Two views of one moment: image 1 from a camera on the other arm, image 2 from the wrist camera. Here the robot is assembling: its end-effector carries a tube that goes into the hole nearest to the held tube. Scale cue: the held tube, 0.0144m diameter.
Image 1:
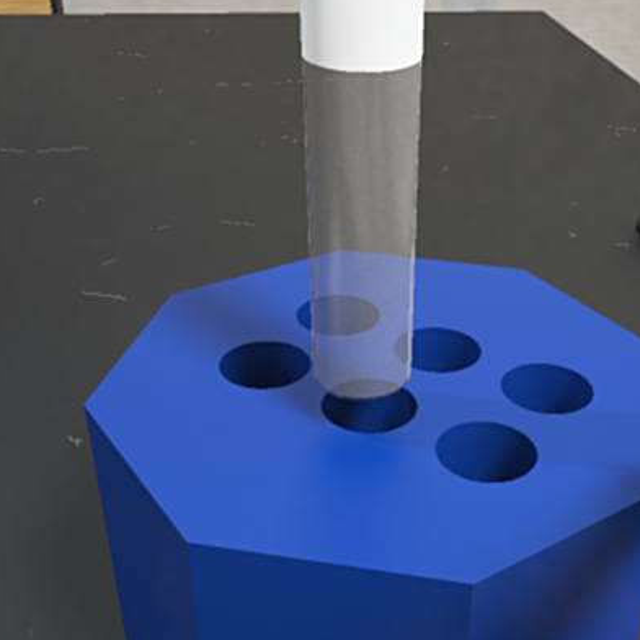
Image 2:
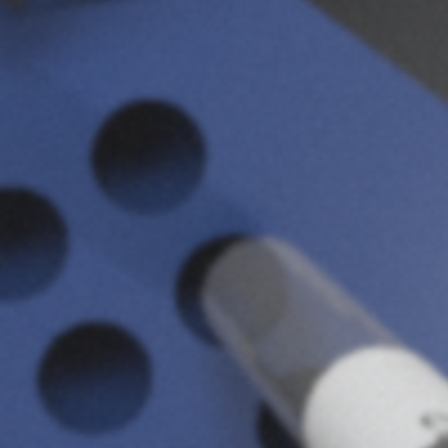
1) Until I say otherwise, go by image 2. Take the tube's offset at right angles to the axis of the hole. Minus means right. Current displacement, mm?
-2 mm
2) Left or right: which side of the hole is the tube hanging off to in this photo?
right
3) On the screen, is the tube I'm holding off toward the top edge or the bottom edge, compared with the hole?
top
